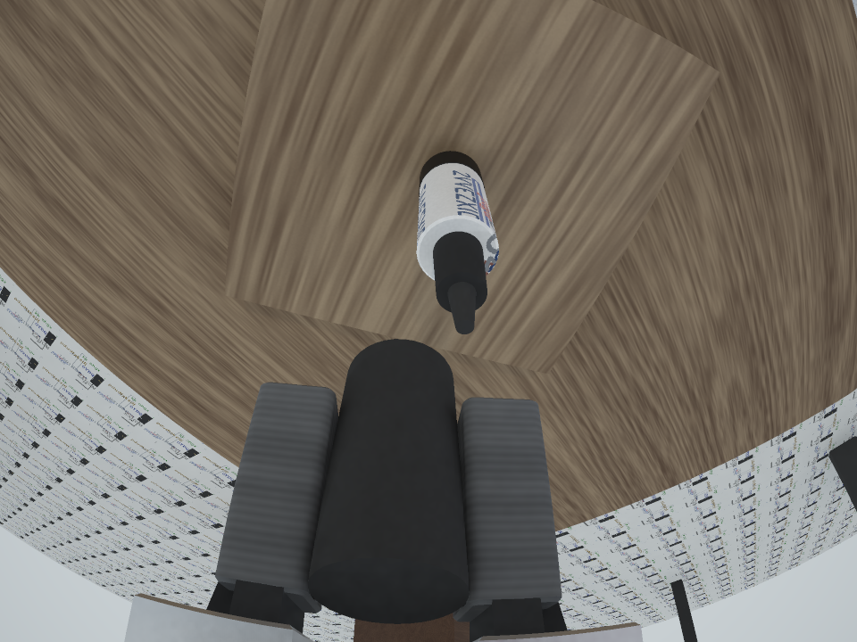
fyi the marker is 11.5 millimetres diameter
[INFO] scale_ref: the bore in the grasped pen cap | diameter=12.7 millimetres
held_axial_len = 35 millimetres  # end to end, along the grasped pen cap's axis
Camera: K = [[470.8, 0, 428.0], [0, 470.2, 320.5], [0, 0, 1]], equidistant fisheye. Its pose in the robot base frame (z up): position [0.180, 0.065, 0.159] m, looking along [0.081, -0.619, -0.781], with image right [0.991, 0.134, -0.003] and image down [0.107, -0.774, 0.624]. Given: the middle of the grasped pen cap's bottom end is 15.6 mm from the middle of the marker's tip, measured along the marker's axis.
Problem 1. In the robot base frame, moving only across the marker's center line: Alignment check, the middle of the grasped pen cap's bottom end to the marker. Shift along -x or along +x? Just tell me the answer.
+x

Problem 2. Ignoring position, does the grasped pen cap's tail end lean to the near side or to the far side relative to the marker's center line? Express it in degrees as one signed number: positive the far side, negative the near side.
-7.1

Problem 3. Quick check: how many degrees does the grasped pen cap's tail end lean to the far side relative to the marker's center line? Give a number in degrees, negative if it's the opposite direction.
-7.1

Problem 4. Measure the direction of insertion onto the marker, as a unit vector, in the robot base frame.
[0.00, 0.00, -1.00]

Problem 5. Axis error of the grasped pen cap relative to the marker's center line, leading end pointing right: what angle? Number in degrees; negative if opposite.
-0.7

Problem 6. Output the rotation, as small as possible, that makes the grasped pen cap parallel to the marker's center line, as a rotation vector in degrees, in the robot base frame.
[7, 0, 0]

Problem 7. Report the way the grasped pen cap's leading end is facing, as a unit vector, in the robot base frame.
[0.01, -0.12, -0.99]

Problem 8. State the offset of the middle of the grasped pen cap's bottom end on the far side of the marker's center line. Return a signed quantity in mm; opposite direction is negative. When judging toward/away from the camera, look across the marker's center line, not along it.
-2.0

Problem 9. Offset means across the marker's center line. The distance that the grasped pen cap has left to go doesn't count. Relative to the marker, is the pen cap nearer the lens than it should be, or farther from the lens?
Nearer
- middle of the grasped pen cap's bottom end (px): (400, 382)
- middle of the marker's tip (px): (464, 327)
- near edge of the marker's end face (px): (465, 319)
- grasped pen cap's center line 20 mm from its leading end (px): (394, 483)
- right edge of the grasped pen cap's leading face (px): (453, 381)
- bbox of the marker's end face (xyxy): [455, 319, 474, 334]
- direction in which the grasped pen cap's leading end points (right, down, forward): [-0.01, -0.52, 0.85]
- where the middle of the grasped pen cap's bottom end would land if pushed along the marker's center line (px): (404, 319)
